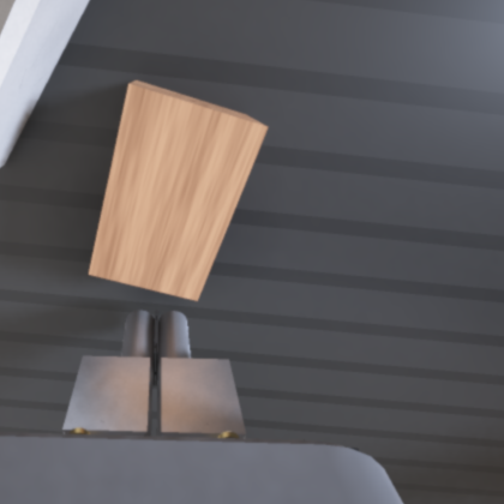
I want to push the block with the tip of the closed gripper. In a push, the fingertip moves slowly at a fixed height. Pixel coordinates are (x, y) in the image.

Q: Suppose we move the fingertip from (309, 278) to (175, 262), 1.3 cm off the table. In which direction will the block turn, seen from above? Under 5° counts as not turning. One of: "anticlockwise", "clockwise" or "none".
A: clockwise
